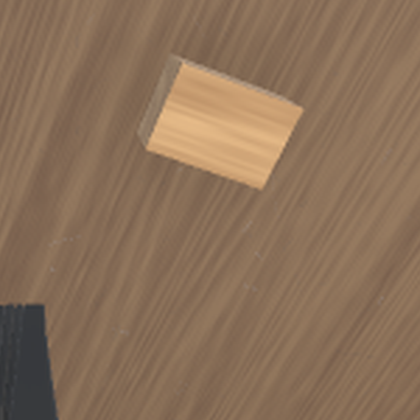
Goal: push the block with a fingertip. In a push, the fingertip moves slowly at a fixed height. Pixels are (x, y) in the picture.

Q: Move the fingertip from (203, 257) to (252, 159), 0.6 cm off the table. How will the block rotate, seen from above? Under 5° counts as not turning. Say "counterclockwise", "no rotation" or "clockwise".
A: counterclockwise
